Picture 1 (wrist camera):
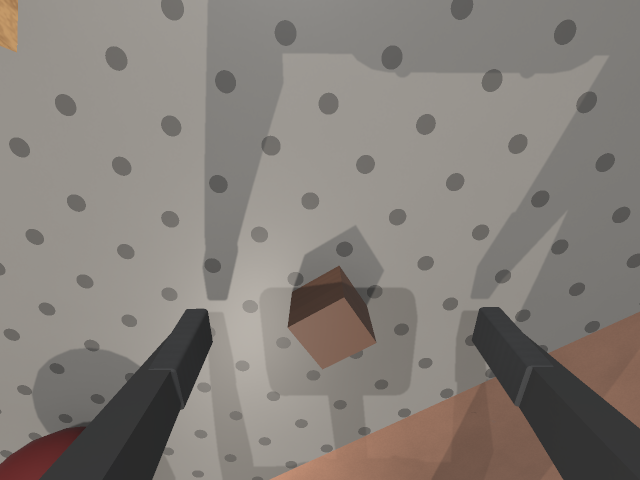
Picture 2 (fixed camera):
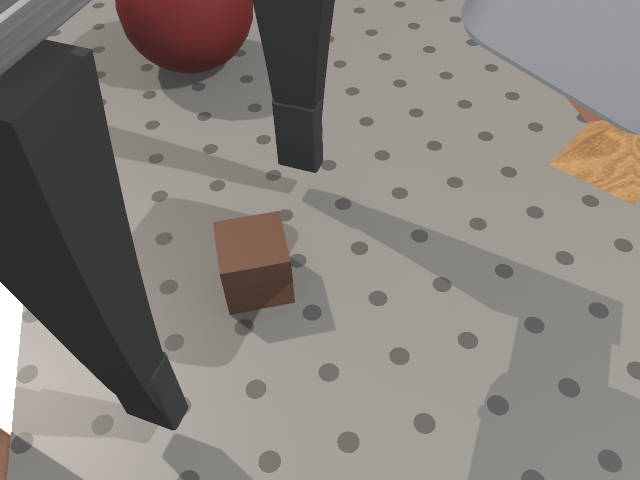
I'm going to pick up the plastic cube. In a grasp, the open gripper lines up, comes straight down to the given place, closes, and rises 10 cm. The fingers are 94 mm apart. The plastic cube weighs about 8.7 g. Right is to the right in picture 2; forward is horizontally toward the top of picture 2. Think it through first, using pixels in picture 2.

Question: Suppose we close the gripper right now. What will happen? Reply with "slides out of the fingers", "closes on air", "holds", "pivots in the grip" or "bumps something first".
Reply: Open fingertips: (165, 396) and (296, 169)
Their height above the table: 13 mm
Way in: clear.
The fingers overlap it by 8 mm from their tips.
Width at the pads: 28 mm
Once gripped, the pads press on it head-on.
Weight: about 8.7 g
Center of mass: (254, 262), 3 mm horizontally from the middle of where it's gripped
The pads can hold that.
Answer: holds
